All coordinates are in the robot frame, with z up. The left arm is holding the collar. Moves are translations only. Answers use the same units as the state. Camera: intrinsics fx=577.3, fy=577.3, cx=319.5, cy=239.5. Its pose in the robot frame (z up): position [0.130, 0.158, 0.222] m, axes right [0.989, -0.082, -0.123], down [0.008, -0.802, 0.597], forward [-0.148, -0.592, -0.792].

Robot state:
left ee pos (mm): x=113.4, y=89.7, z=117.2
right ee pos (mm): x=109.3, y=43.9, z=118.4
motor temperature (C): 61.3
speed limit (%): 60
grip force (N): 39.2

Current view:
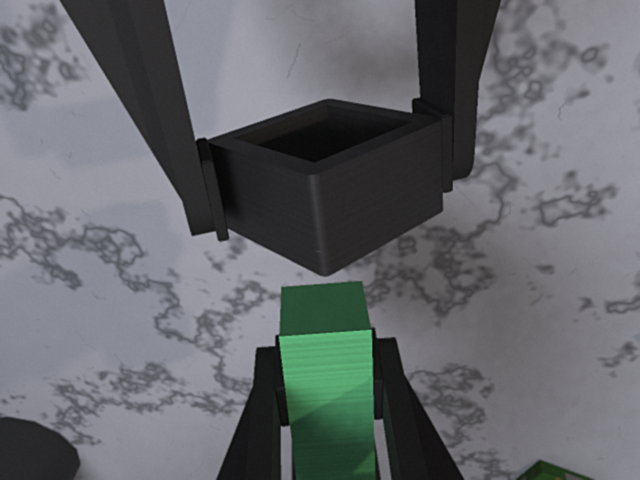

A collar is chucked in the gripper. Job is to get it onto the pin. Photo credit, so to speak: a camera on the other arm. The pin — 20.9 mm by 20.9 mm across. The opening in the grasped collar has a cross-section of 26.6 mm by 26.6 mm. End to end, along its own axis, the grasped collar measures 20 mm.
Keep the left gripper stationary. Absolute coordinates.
x=113.4, y=89.7, z=117.2

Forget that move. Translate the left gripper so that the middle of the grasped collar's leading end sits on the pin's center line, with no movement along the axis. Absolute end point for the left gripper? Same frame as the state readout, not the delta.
x=110.1, y=89.8, z=117.7

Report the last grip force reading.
39.2 N
